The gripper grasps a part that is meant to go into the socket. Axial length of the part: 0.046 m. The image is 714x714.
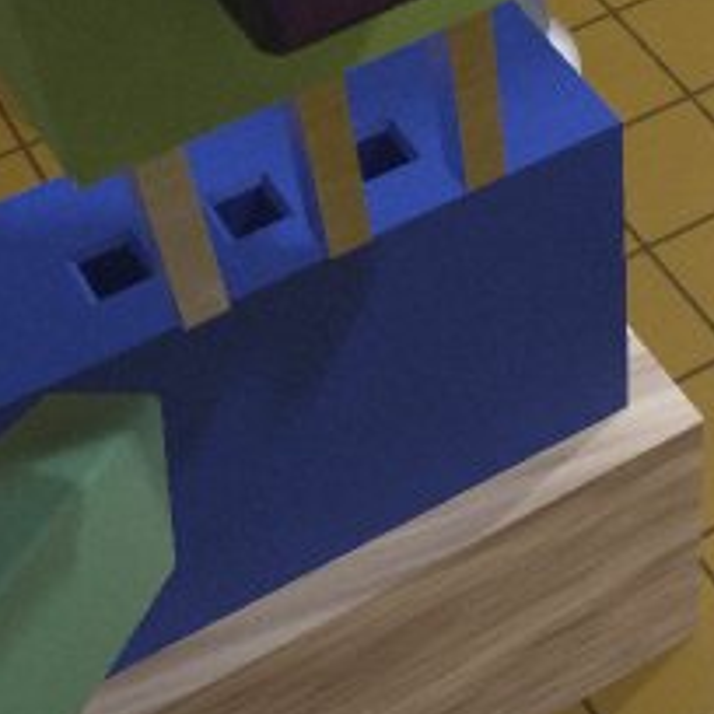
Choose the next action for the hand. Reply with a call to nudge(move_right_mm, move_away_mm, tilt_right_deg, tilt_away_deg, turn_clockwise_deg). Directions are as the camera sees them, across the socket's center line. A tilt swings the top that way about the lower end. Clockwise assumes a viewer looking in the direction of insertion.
nudge(-6.7, 13.5, 0, 0, 2)
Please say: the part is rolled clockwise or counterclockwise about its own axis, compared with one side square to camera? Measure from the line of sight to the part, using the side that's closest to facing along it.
Counterclockwise
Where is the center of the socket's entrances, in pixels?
[246, 206]
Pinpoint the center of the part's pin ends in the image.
[340, 234]
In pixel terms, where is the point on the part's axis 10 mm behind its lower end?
[321, 143]
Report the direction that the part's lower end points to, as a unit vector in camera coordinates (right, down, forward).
[-0.01, 0.62, 0.79]
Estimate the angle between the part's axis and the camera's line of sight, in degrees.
42
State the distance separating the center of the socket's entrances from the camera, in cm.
16.2 cm
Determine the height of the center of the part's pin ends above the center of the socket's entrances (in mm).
8.9
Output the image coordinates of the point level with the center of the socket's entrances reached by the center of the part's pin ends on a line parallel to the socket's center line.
[355, 308]
